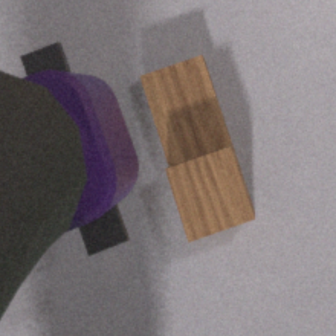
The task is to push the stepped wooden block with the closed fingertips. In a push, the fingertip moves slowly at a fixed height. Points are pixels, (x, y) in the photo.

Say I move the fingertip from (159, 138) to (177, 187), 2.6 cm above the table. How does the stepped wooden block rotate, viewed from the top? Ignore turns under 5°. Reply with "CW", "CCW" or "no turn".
CCW
